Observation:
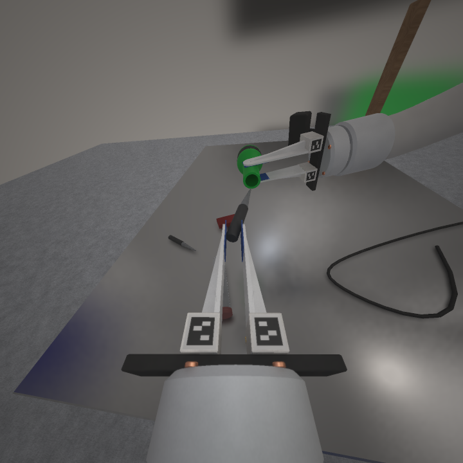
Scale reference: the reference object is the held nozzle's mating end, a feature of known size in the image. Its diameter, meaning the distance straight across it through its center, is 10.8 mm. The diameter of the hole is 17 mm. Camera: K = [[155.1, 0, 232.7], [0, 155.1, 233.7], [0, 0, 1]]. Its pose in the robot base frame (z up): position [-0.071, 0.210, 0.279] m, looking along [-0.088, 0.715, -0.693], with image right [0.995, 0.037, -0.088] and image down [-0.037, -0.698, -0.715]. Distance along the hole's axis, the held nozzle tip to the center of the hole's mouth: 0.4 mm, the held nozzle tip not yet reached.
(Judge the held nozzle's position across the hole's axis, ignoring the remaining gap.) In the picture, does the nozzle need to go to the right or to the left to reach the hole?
It needs to go to the right.
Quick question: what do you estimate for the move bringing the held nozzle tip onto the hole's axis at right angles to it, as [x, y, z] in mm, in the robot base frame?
[2.2, 0.2, 12.5]
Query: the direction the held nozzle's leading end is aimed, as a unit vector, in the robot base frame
[0.22, 0.98, -0.04]
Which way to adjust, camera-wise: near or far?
Near.
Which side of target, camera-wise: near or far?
Far.
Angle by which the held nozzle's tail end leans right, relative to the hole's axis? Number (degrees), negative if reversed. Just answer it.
-12.5
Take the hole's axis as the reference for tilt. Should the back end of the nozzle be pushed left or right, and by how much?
Right, 12.5°
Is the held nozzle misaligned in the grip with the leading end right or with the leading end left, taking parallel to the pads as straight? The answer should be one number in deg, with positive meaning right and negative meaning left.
14.9
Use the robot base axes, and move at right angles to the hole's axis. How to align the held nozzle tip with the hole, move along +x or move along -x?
+x
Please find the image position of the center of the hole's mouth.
(251, 180)
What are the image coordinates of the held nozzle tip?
(250, 189)
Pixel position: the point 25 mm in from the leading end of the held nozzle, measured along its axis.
(246, 198)
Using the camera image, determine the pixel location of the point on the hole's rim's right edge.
(258, 179)
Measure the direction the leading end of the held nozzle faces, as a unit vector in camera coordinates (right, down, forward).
[0.26, -0.66, 0.71]
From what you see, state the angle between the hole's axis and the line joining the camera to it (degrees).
24.5
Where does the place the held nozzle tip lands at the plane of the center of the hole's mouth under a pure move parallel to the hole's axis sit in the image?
(250, 189)
